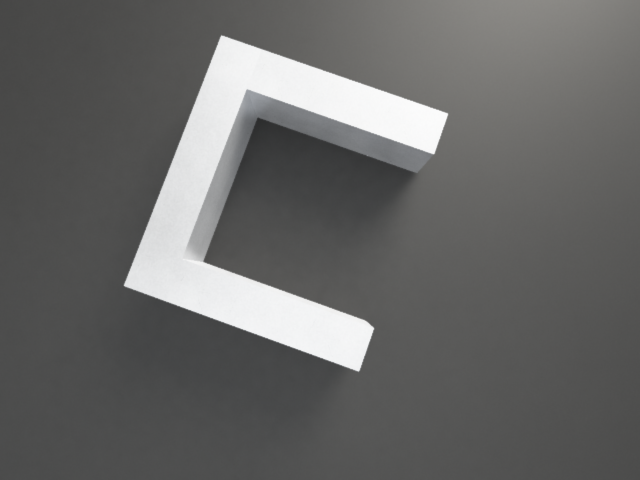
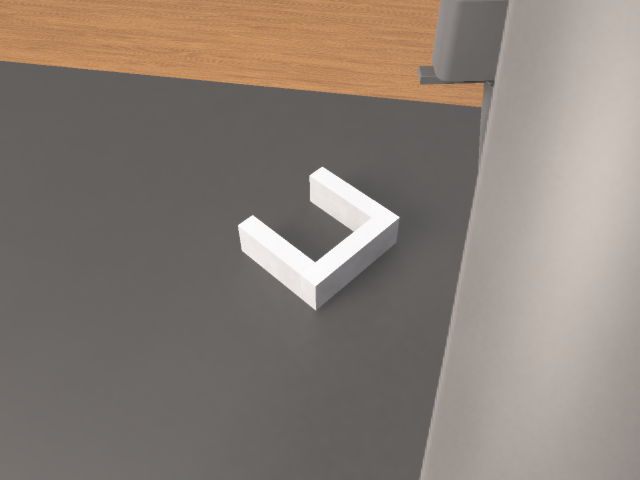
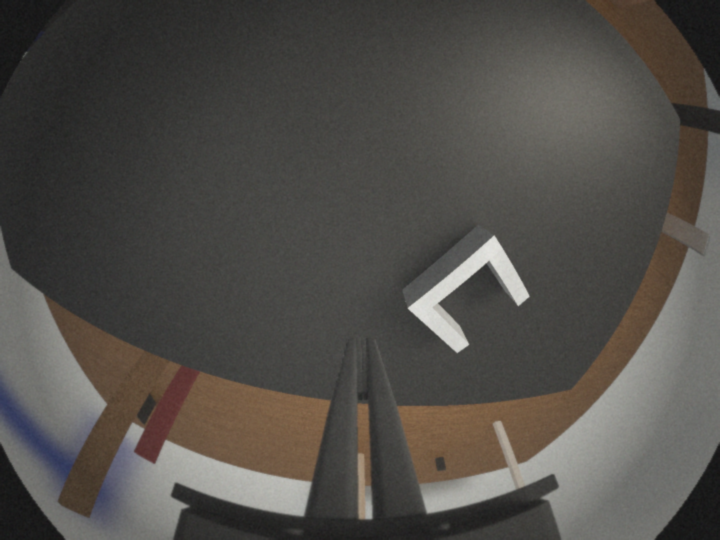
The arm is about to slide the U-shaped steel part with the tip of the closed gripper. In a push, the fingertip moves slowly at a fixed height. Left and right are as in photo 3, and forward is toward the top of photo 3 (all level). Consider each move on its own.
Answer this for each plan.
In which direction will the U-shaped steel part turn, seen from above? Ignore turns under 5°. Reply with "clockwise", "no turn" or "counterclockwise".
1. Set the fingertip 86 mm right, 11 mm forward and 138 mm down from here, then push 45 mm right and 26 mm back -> clockwise
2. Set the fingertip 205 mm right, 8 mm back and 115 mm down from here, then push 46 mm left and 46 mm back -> clockwise
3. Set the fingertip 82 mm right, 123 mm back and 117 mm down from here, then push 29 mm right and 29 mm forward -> counterclockwise
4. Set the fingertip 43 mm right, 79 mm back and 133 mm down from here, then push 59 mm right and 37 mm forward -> clockwise
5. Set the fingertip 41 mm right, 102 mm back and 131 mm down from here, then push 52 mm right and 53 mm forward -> clockwise
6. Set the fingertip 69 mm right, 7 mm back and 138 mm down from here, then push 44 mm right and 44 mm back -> no turn
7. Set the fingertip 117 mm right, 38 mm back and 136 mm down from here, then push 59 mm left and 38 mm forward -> counterclockwise
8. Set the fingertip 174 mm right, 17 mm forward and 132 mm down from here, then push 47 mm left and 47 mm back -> no turn
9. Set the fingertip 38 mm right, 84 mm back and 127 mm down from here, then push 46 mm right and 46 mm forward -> clockwise
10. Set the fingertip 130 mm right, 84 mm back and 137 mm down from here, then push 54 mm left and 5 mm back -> clockwise
